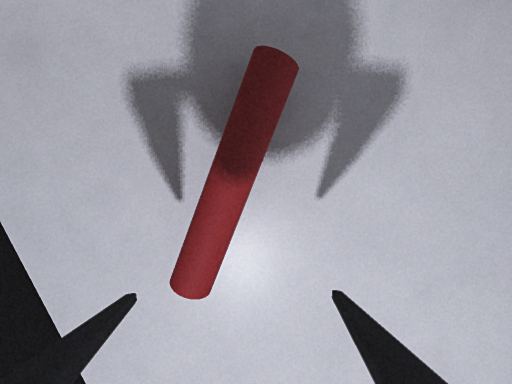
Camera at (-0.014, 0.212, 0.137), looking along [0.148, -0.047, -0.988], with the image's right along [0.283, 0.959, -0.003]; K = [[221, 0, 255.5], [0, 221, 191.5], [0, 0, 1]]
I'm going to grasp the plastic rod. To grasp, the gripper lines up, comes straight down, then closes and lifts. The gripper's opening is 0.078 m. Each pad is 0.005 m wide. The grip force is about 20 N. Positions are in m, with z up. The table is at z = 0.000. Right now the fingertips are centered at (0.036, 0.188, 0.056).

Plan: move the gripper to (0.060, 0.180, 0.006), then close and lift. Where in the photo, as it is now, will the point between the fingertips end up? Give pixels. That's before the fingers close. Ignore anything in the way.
(239, 282)

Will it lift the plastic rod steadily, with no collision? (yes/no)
no

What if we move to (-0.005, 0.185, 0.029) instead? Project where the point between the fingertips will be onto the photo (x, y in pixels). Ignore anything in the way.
(208, 189)

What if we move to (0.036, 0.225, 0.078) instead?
(344, 308)

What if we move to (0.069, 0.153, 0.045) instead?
(186, 360)
